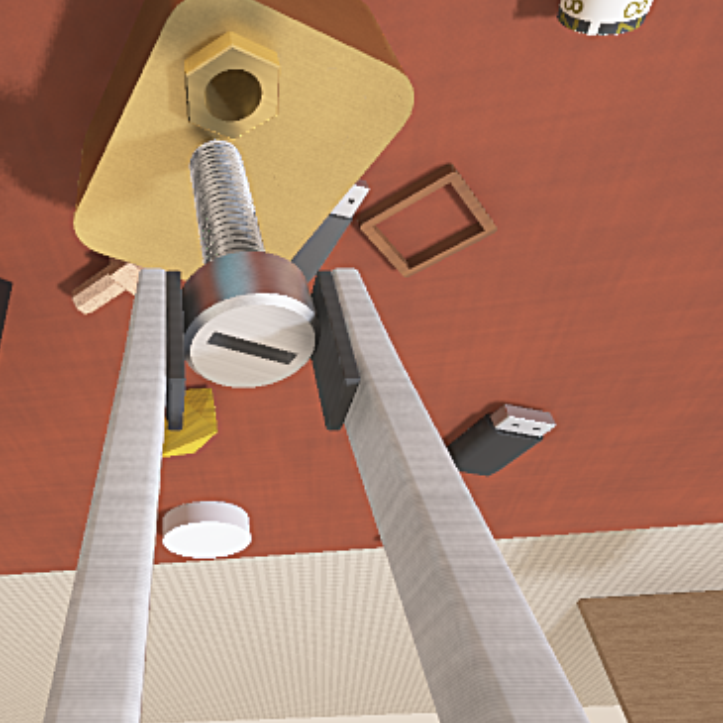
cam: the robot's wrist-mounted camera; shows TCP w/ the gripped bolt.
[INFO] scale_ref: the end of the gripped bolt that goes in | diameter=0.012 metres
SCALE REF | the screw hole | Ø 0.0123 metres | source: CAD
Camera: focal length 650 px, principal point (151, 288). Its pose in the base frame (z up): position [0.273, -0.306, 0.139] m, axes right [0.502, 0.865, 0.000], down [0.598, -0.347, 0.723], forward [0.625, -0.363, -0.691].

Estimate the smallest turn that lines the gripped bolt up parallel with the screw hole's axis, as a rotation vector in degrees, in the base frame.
[3, 1, 0]
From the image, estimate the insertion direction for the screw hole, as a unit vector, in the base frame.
[0.00, 0.00, -1.00]
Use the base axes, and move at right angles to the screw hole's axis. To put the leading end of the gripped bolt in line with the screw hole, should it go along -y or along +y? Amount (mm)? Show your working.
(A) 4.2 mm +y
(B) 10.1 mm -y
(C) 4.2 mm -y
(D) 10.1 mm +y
Move right ≈ 5.7 mm, along [0.32, 0.95, 0.00]
Move to the far side ≈ -14.6 mm, along [0.95, -0.32, 0.00]
y: 5.7 × 0.95 + -14.6 × -0.32 = 10.1 mm
Final answer: D
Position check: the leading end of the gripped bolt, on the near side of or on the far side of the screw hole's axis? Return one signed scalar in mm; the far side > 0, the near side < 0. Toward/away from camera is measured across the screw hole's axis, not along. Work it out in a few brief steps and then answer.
Tip at (215, 161), screw hole at (232, 96)
Gap along the axis ≈ 1.7 mm
Pushed straight in, it lands at (214, 157)
Its miss has a component of 57.4 px to the far side
Scale that way ≈ 3.93 px/mm
Offset = 57.4 / 3.93 = 14.6 mm
Final answer: 14.6
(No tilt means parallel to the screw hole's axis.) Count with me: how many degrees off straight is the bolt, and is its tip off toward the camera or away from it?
2 degrees, away from the camera.
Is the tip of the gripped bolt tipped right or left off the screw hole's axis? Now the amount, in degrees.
3° left
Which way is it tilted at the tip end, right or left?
left
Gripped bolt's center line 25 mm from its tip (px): (228, 230)
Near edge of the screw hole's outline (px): (229, 69)
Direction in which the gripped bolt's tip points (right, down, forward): [-0.04, -0.69, 0.73]
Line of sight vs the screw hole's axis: 30°
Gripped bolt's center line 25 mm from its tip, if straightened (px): (223, 235)
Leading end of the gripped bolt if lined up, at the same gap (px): (233, 100)
